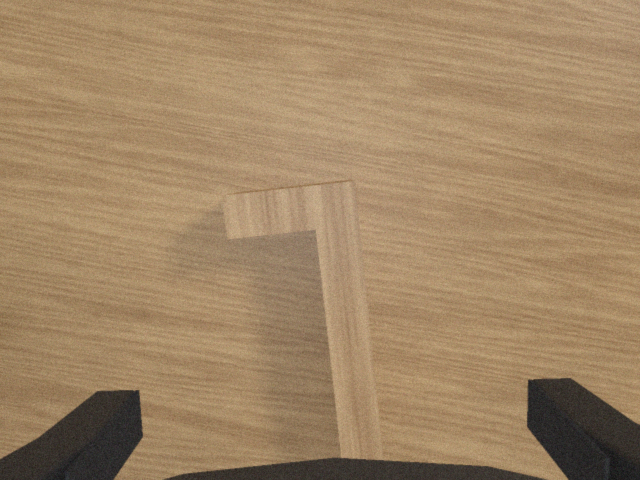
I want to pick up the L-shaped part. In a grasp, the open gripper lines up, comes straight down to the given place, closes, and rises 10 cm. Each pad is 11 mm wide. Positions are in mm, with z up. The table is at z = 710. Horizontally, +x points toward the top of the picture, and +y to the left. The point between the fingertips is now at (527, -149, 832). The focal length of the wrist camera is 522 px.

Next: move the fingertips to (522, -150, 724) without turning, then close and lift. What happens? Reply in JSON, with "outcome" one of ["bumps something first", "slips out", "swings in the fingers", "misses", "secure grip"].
{"outcome": "secure grip"}
